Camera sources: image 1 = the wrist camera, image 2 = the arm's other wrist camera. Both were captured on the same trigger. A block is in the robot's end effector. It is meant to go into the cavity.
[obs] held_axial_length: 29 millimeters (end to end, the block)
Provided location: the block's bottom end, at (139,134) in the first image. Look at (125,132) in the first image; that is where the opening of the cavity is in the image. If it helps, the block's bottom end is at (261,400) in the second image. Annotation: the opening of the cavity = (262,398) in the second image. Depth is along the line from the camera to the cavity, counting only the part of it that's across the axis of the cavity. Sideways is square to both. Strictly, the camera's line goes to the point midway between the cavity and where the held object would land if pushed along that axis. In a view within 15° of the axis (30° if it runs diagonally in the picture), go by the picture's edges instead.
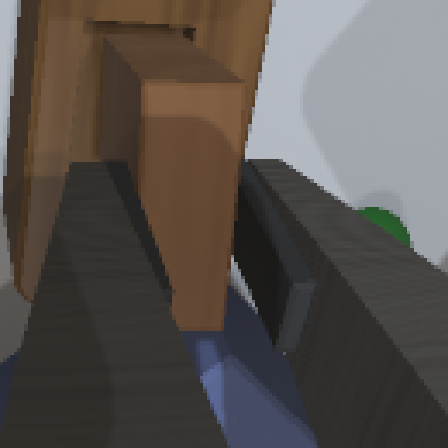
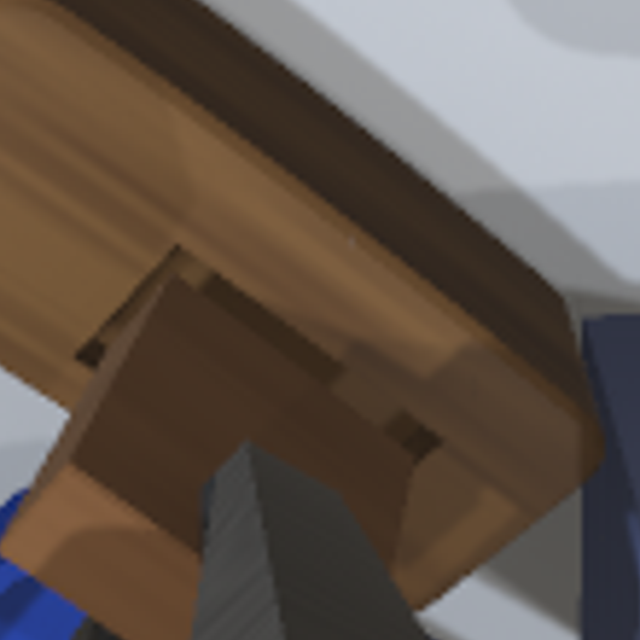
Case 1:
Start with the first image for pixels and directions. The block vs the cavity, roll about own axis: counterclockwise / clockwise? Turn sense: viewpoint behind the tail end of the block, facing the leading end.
counterclockwise
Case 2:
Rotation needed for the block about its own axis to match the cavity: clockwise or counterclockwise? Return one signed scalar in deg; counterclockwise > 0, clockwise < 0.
-4
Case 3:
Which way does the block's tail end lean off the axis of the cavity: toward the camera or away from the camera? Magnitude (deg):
11 degrees toward
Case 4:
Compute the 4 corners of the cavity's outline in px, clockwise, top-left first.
(84,19), (196,27), (160,233), (58,230)
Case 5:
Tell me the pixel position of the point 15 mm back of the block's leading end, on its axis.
(160,170)
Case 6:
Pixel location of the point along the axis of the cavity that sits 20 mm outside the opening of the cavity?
(160,210)
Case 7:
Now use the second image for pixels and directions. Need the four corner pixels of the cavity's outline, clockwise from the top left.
(177,243), (444,441), (335,535), (72,357)
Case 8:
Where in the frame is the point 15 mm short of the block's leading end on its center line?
(223,501)
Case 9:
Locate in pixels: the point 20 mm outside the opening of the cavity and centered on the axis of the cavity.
(258,548)
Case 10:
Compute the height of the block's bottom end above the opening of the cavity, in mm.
2.6
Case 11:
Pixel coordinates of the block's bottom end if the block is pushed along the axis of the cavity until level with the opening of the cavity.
(262,383)
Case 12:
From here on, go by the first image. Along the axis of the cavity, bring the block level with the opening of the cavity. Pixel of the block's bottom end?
(135,126)
